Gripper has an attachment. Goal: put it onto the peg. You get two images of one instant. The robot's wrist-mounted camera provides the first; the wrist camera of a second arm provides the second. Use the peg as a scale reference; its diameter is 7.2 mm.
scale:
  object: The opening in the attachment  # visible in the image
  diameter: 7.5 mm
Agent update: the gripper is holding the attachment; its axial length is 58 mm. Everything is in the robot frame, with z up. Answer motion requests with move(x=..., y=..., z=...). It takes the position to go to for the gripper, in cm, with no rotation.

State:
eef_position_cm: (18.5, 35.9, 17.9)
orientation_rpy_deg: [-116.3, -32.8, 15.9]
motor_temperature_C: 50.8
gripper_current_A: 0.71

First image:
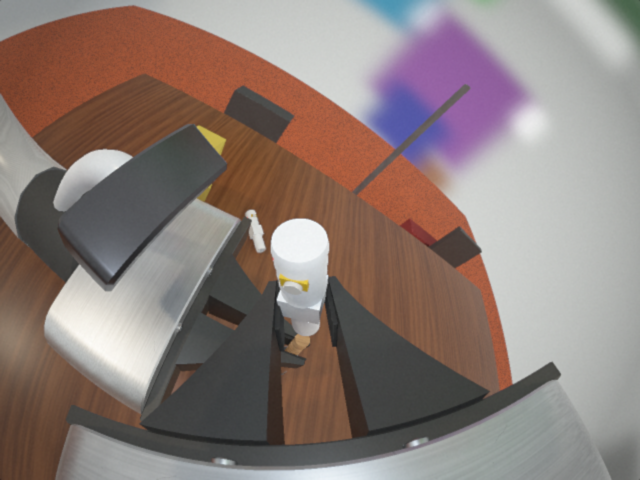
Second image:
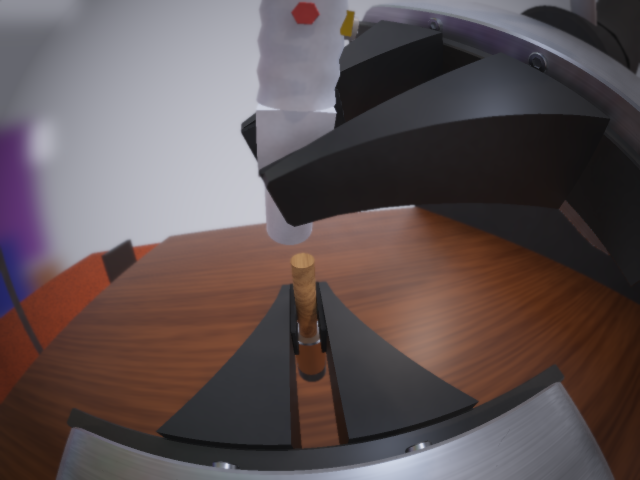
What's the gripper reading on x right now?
18.5 cm
